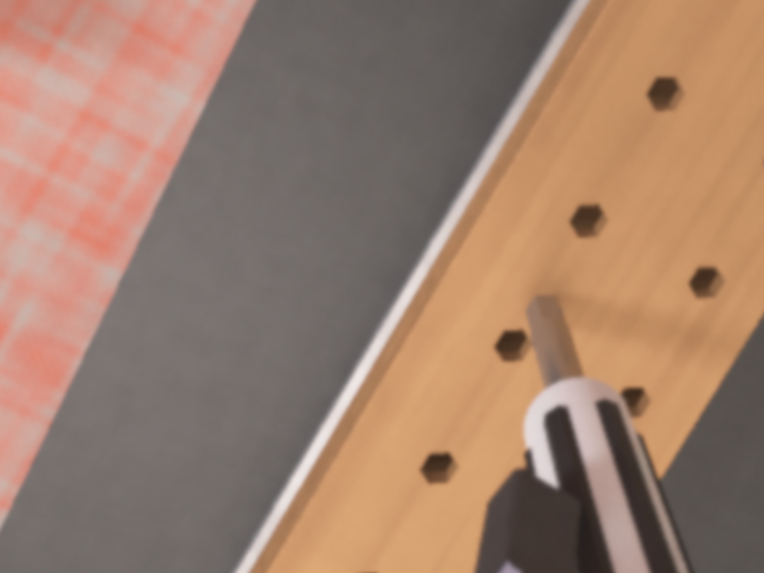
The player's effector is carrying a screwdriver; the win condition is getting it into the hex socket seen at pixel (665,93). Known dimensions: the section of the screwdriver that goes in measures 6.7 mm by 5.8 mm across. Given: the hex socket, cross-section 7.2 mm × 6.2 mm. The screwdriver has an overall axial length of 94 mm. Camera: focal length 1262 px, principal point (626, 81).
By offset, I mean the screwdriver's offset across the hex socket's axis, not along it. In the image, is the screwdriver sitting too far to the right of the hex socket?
No

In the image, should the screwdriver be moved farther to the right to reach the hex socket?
Yes

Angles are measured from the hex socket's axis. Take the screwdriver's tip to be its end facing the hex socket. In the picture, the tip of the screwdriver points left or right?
right

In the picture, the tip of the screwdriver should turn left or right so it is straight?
left

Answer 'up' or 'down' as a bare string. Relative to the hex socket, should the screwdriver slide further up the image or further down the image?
up

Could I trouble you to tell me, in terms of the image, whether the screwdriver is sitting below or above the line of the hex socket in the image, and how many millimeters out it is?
Below, 37.6 mm

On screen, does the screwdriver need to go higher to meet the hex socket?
Yes

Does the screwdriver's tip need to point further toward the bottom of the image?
Yes
